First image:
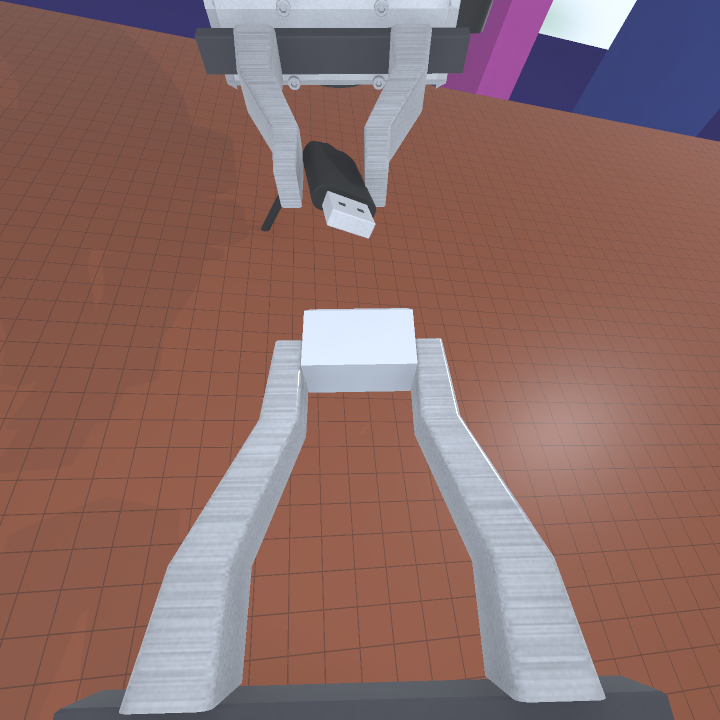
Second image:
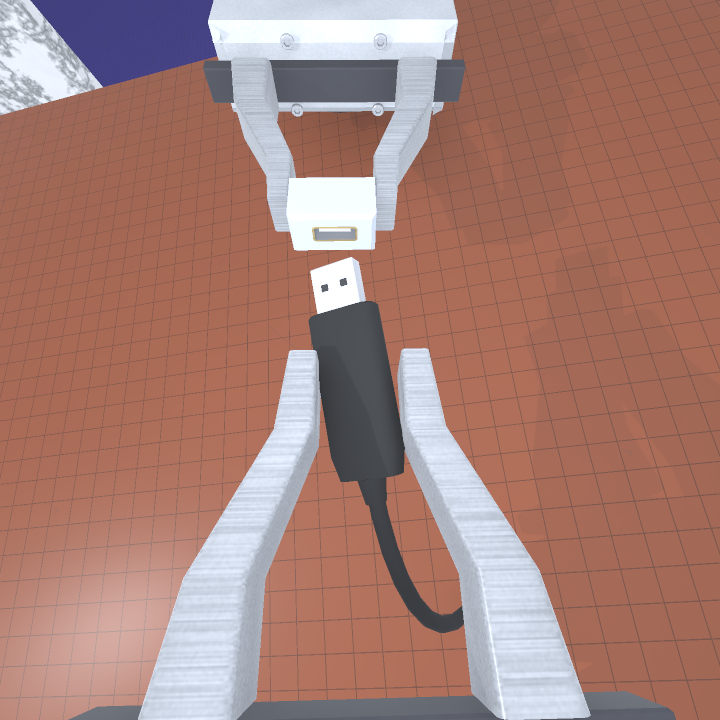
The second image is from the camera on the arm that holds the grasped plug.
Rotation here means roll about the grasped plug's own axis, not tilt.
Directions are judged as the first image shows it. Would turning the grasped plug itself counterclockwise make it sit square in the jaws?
Yes
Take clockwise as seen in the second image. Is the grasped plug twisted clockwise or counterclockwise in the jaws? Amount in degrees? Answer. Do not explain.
Counterclockwise, 24°
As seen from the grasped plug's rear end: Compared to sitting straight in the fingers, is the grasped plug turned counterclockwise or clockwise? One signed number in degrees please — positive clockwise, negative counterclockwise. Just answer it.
-24
